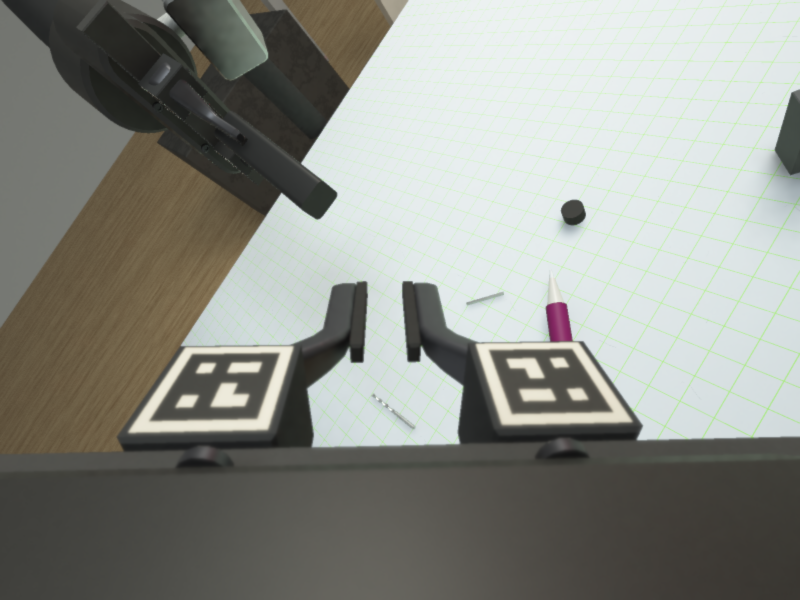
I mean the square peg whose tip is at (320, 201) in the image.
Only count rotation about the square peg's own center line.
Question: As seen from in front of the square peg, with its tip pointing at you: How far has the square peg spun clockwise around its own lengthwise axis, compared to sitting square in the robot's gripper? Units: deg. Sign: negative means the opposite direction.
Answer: -7.0
